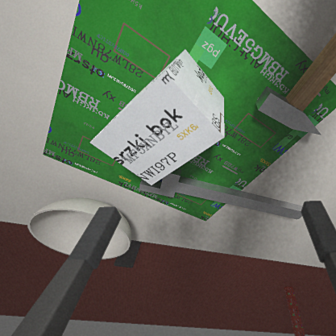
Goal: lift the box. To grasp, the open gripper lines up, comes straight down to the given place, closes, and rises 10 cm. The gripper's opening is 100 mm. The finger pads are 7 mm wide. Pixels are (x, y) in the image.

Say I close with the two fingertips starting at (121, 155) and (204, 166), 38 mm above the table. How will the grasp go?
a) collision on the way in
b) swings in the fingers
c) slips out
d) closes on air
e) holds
d
